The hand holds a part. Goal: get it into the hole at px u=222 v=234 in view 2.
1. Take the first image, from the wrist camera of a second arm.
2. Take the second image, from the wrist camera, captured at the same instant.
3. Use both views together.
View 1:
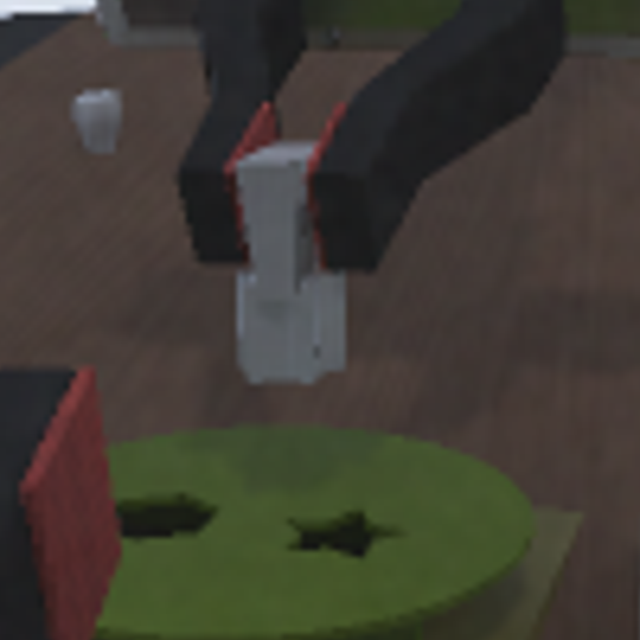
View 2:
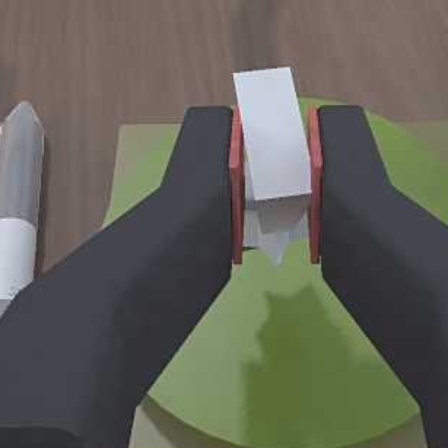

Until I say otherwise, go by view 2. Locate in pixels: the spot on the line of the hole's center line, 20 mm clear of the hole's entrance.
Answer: [217, 195]

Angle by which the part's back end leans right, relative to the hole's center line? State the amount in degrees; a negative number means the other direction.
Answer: 1

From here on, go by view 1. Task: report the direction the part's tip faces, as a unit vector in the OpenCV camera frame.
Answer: [0.00, 0.95, 0.32]

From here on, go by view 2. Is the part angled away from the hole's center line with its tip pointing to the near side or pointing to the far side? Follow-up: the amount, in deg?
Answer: 3° to the far side

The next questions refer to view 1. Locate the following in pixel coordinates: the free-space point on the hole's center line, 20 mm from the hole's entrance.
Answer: [337, 429]

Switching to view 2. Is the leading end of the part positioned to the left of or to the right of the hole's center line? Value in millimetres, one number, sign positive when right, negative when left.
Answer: 12

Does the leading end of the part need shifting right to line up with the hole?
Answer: No

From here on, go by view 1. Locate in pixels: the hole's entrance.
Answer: [339, 533]

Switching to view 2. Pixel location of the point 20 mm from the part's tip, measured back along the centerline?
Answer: [271, 185]

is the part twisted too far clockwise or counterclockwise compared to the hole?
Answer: counterclockwise

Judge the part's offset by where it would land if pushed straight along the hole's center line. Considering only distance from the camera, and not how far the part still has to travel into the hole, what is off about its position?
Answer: It is too close to the camera

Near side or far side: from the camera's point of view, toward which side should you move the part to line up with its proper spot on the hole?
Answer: Far side

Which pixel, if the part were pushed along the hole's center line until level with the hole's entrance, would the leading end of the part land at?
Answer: [270, 276]

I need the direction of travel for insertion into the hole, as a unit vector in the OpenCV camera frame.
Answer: [0.00, 0.55, 0.84]

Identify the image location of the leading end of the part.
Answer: [269, 228]

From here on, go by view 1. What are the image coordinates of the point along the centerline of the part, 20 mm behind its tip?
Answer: [286, 267]

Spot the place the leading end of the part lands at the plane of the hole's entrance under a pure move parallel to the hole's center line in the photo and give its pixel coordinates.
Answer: [294, 502]

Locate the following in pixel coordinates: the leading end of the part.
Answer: [290, 372]
